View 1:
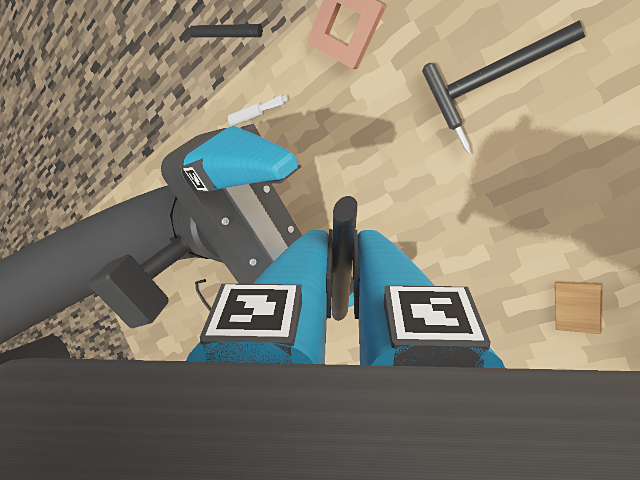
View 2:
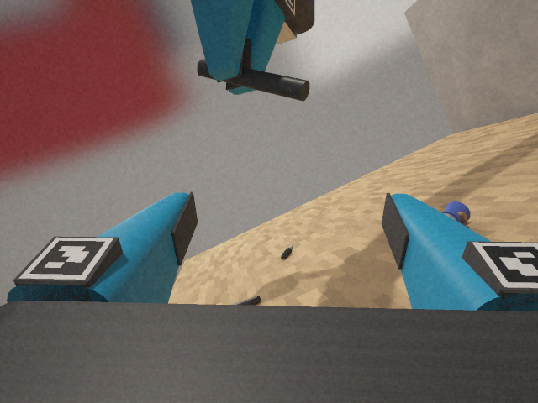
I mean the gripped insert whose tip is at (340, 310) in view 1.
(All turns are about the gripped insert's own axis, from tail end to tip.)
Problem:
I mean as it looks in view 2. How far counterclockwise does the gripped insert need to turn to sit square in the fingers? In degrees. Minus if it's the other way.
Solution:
-20.0

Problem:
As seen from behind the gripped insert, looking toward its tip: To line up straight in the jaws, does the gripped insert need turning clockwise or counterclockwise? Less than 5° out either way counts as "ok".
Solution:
Counterclockwise

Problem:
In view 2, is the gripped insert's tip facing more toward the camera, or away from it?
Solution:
Toward
